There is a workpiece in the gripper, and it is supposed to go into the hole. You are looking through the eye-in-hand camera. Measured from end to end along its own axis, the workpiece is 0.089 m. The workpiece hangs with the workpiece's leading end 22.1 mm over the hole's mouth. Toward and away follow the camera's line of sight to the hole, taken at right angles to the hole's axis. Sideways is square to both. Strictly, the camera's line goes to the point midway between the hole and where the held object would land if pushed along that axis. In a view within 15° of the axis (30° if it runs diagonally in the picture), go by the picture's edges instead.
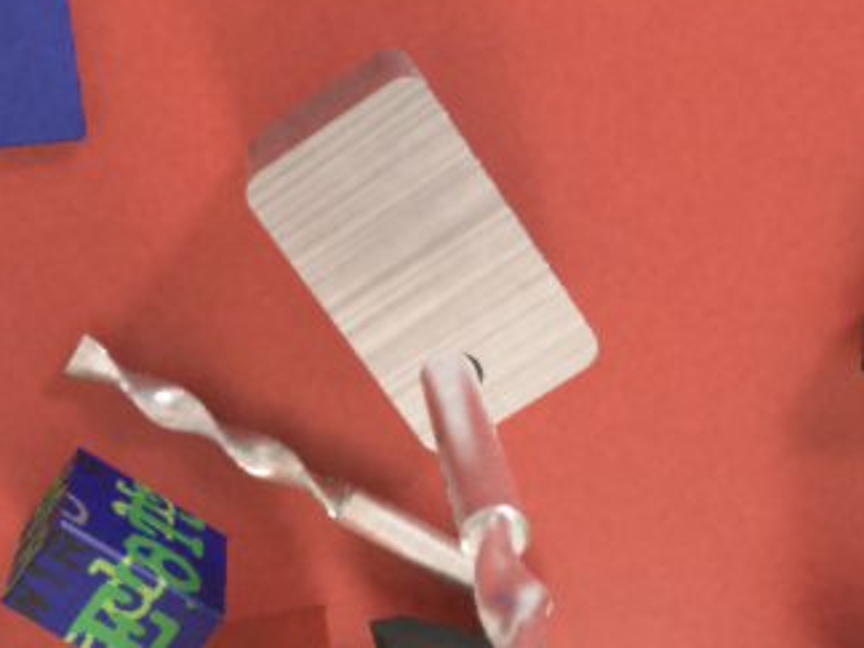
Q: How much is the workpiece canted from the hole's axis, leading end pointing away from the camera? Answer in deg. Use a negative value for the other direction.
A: -2

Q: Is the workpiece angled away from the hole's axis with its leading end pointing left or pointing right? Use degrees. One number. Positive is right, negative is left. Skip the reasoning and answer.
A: 1

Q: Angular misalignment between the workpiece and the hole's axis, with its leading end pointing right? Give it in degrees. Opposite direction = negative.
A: 1

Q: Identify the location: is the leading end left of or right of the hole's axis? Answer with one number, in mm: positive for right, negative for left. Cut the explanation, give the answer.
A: -1

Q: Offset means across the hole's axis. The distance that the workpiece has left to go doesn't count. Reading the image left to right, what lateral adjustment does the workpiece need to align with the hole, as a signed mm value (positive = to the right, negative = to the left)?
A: +1 mm

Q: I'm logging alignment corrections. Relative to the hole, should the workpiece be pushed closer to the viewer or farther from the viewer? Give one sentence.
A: It should be pushed farther from the viewer.

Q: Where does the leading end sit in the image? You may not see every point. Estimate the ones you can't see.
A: (446, 373)

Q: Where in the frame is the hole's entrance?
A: (458, 376)

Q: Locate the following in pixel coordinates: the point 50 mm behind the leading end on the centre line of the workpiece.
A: (513, 597)

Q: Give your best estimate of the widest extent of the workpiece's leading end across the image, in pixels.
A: 45 px

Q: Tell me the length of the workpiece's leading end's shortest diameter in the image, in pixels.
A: 40 px

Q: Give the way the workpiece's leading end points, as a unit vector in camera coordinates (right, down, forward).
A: [0.00, -0.37, 0.93]

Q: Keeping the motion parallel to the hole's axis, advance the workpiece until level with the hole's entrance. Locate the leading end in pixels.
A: (426, 313)
